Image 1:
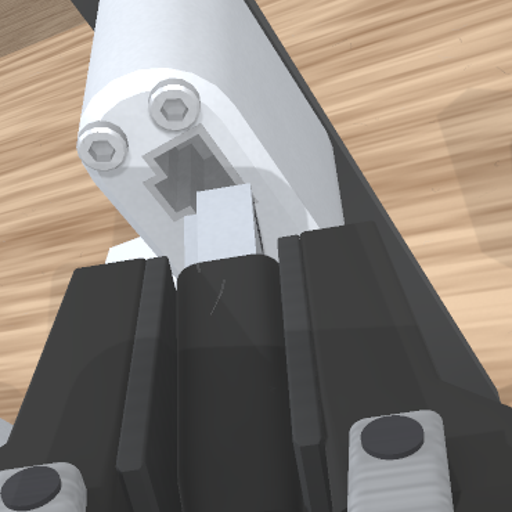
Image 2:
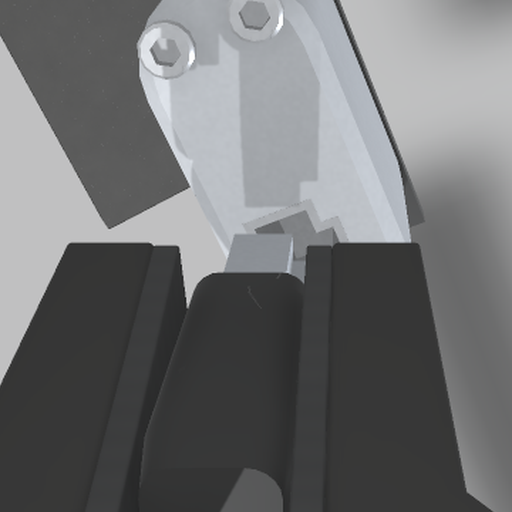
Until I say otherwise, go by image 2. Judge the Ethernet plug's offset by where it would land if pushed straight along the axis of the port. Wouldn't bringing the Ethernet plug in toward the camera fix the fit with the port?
No

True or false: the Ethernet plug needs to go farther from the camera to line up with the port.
True

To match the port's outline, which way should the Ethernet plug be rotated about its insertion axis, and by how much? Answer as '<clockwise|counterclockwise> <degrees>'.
counterclockwise 22

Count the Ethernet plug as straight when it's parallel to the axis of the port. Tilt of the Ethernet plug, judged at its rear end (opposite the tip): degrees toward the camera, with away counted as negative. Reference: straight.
2°

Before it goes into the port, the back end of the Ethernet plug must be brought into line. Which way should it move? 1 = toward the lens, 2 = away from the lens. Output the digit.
2

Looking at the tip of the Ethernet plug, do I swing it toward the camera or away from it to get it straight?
Toward

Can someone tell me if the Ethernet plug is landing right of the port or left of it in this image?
It's landing left of it.

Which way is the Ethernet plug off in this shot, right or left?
It's off to the left.

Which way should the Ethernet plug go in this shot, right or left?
It should go right.
